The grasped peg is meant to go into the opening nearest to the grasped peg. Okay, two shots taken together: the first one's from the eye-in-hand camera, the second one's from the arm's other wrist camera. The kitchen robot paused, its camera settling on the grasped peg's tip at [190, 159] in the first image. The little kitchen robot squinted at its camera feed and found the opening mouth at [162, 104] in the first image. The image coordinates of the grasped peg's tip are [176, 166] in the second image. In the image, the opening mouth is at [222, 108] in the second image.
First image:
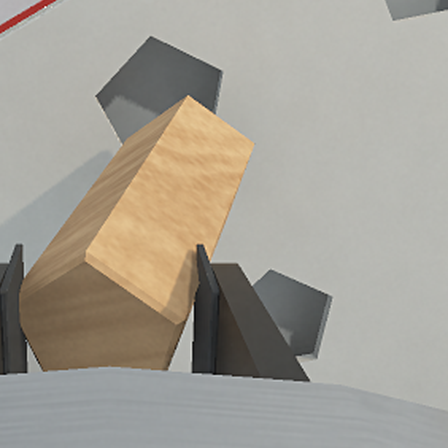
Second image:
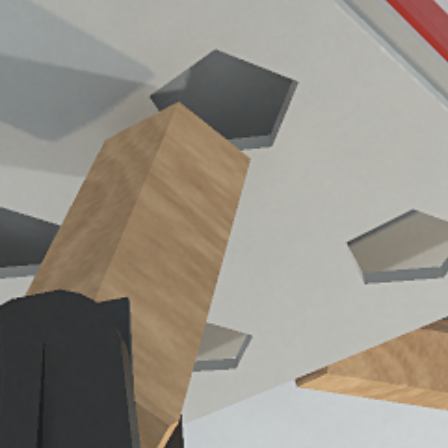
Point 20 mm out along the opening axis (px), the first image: [171, 125]
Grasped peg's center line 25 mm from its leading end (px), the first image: [162, 211]
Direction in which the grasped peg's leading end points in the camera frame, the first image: [0.30, -0.52, 0.80]
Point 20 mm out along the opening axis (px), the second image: [228, 191]
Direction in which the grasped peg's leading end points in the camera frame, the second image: [0.28, -0.58, 0.76]
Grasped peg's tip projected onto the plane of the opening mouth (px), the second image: [175, 140]
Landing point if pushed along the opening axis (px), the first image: [187, 151]

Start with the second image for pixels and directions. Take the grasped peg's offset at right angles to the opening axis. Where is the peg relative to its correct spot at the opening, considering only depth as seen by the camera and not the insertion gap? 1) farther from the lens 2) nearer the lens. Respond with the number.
1

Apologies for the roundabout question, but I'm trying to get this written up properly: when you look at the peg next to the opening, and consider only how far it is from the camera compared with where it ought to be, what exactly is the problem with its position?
It's too far from the camera

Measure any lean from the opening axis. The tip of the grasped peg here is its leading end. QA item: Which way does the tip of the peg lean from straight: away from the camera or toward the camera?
The tip leans 17° away from the camera.

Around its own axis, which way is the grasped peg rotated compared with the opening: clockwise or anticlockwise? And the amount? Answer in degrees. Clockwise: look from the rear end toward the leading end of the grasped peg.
7 deg clockwise

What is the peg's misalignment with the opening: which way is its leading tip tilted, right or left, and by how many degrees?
Right, 12 degrees

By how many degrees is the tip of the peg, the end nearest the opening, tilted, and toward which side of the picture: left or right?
12° to the right

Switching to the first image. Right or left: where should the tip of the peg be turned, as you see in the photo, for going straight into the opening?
left

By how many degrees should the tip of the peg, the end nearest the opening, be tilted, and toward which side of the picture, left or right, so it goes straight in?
19° to the left
